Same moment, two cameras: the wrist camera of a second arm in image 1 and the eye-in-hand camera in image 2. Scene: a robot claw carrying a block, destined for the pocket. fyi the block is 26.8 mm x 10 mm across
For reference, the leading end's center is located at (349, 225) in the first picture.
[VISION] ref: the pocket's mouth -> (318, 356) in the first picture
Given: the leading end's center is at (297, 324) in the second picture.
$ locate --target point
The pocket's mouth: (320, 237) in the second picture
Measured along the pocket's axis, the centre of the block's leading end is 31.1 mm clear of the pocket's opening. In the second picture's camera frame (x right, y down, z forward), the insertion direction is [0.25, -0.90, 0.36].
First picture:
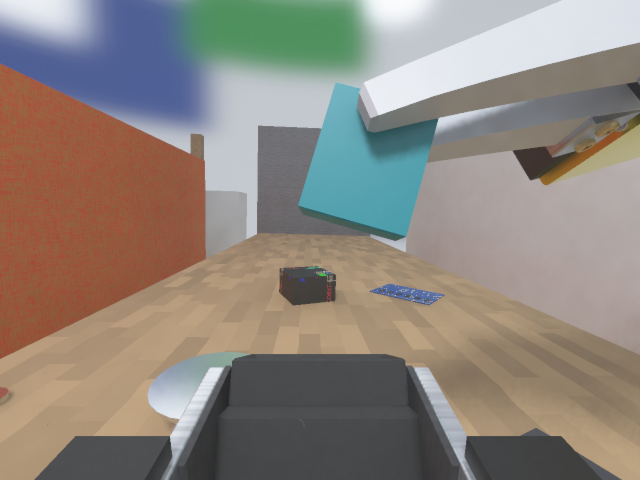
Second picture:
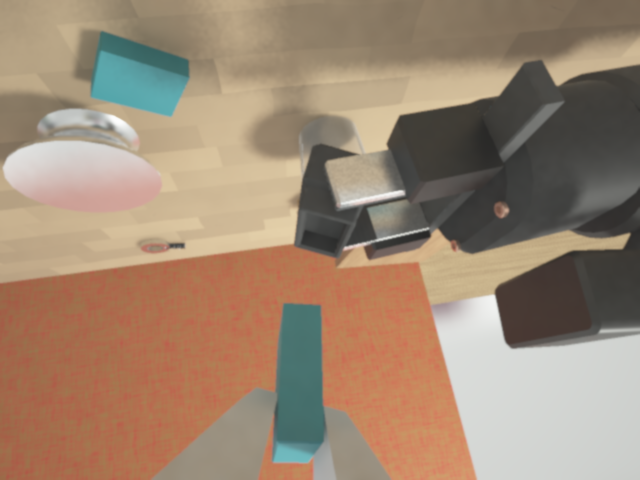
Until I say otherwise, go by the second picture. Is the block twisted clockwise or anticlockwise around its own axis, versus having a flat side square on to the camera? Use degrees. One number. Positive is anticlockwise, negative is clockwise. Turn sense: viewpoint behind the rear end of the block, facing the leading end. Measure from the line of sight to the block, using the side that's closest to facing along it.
-5
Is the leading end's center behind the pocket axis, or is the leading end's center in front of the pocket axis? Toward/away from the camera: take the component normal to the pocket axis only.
In front
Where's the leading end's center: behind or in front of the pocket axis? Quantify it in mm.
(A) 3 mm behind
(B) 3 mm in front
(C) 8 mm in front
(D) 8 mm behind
C
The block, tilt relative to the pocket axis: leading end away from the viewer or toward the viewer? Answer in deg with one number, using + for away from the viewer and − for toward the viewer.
17
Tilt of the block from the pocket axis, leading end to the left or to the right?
Left
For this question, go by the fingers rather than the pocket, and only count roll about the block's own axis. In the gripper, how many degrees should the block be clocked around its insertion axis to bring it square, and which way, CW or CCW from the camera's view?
2° CW
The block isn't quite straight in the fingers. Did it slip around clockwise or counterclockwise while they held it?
It slipped around counterclockwise, 2 degrees.
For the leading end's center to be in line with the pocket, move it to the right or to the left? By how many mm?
0 mm
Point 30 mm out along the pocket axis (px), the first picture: (319, 229)
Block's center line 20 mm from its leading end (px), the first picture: (370, 152)
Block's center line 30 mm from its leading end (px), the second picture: (295, 439)
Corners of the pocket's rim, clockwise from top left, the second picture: (305, 213), (347, 225), (333, 256), (299, 246)
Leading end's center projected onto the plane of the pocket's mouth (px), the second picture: (324, 228)
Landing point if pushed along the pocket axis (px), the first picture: (354, 356)
